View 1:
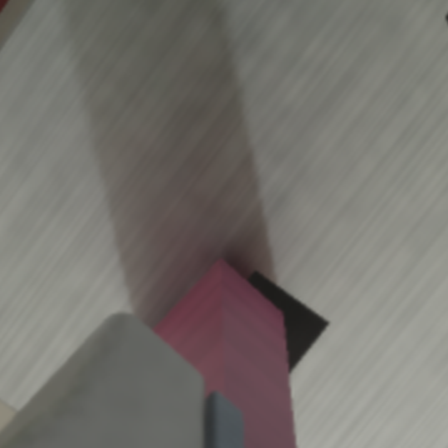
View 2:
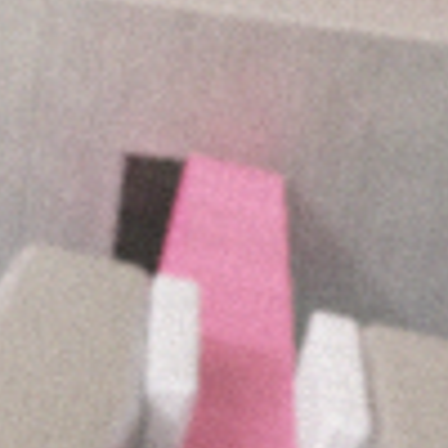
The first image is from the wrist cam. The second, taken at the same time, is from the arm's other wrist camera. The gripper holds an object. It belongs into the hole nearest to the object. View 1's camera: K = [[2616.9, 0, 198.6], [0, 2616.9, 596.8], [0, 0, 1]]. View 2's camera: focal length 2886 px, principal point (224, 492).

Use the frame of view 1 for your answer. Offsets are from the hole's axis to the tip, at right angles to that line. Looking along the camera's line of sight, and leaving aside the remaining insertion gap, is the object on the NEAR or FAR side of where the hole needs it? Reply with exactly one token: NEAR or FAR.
NEAR
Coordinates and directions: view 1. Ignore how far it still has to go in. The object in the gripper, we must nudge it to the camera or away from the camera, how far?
Away from the camera, 1 mm.
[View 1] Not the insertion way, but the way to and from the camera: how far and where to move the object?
1 mm farther from the camera
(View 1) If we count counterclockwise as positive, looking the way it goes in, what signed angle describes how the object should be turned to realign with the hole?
7°
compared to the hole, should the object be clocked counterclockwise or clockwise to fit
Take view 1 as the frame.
counterclockwise
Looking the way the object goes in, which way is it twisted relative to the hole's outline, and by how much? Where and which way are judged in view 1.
Clockwise, 7°
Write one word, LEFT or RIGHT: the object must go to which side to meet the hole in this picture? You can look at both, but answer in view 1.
RIGHT
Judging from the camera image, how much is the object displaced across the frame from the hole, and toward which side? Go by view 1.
3 mm toward the left
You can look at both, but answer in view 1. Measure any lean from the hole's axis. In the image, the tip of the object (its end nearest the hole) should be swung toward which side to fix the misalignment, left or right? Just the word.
right
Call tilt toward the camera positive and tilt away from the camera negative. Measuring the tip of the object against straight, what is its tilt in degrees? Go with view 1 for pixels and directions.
-3°
